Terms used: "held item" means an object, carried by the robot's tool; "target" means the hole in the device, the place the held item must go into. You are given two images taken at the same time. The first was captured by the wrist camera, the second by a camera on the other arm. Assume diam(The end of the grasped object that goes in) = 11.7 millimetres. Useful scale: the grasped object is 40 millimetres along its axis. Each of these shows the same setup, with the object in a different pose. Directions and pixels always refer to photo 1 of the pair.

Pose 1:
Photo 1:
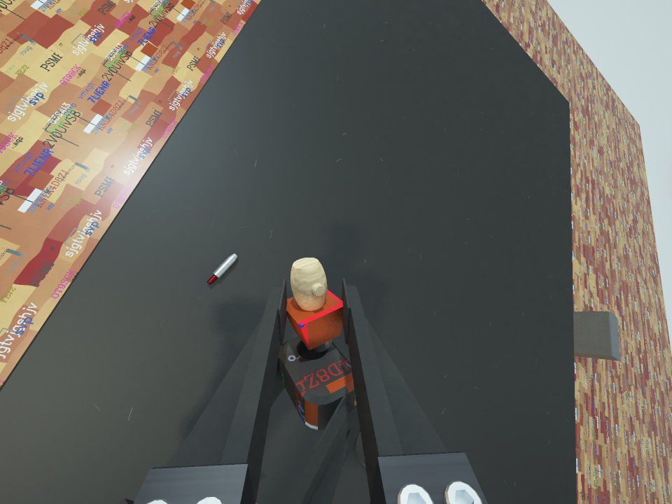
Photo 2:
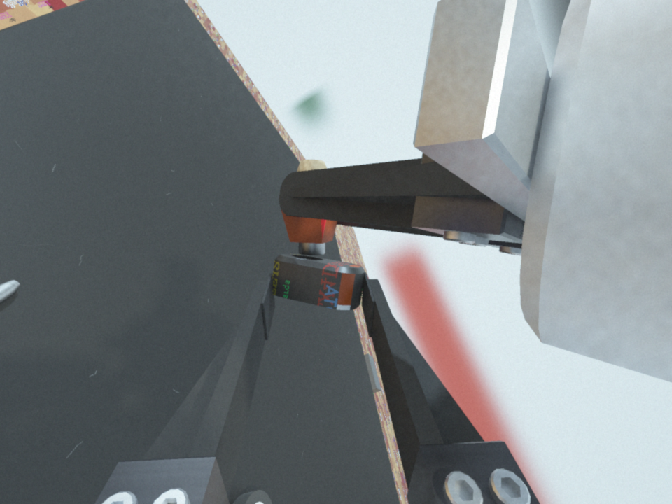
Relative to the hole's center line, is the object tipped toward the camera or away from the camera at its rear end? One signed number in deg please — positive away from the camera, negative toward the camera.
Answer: 2.3
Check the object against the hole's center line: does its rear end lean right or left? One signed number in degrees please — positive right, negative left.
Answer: -8.0
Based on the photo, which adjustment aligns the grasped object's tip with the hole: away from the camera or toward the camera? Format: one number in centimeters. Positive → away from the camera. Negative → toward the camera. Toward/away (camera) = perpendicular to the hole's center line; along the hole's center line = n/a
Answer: -0.07
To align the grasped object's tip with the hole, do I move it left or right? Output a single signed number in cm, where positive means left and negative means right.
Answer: 0.28
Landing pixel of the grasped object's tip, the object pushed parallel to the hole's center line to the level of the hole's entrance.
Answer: [318, 346]

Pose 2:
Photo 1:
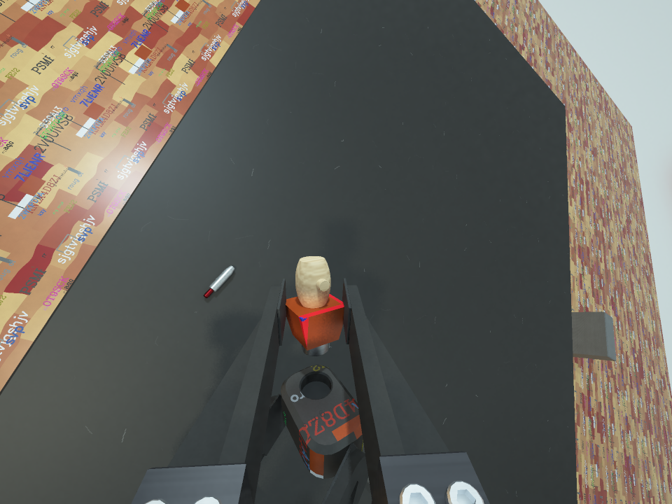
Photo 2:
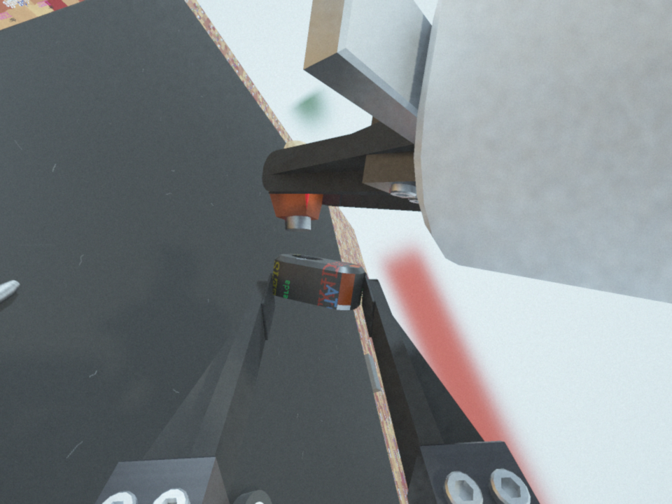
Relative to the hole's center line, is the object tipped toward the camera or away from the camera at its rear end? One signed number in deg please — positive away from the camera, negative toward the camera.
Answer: 11.6
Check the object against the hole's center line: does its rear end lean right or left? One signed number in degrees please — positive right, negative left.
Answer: -2.3
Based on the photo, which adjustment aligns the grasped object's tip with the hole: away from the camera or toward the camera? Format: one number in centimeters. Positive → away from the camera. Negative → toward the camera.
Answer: -0.89
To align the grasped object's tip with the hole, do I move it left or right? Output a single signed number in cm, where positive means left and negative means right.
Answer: -0.03
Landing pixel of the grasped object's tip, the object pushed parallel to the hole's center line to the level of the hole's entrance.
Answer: [315, 367]

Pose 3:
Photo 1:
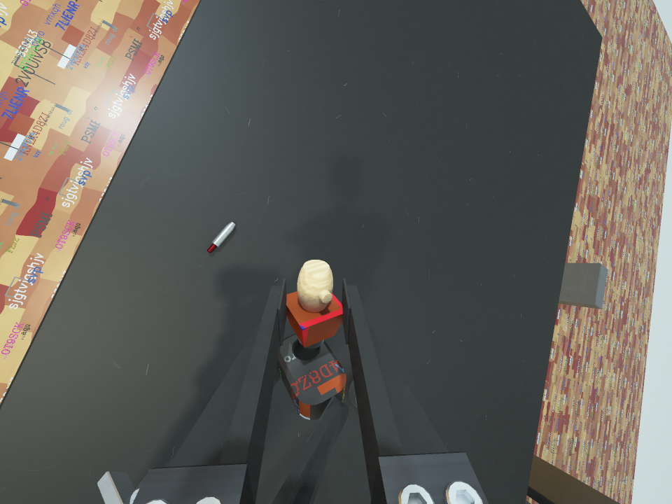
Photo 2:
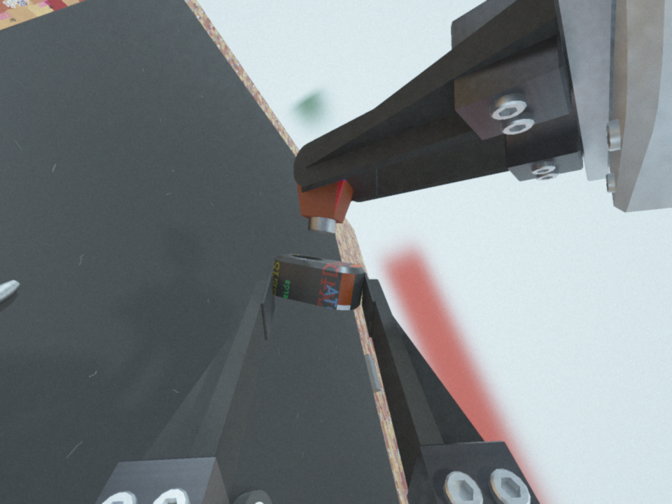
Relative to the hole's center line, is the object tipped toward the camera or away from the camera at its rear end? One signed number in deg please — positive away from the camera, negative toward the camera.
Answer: 4.8
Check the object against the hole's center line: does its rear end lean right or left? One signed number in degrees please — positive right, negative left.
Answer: 3.1
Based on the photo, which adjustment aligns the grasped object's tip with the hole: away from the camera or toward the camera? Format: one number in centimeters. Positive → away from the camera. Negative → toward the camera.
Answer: 0.36
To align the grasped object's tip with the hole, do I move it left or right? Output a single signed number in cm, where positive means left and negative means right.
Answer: 0.25
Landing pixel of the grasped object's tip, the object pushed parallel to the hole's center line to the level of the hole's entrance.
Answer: [311, 354]

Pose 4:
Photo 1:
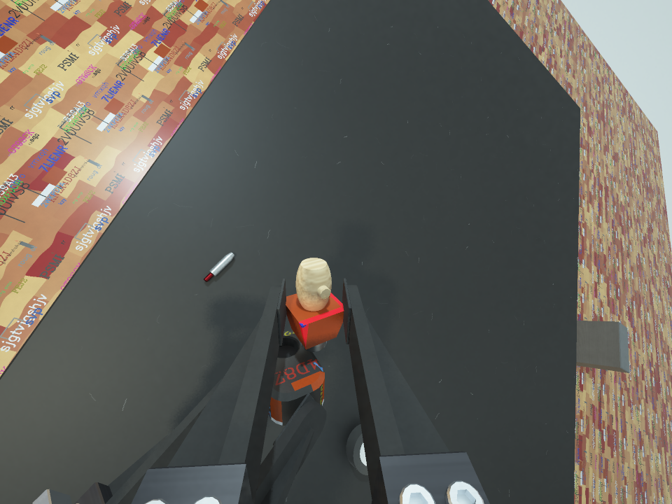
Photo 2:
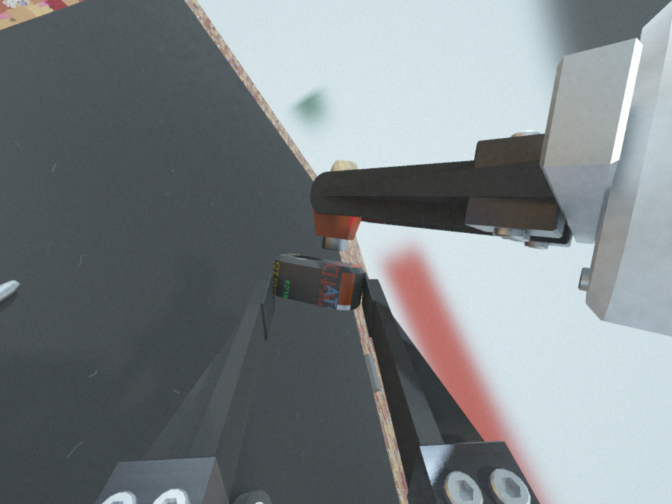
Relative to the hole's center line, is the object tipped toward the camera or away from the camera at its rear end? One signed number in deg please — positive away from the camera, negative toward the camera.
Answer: 0.0
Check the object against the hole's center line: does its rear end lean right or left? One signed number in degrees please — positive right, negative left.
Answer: -0.8
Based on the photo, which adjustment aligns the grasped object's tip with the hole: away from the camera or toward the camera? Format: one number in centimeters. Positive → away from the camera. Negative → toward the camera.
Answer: 0.35
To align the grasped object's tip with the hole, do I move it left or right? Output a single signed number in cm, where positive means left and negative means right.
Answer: 1.30
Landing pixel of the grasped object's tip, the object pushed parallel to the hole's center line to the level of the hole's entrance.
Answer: [313, 350]
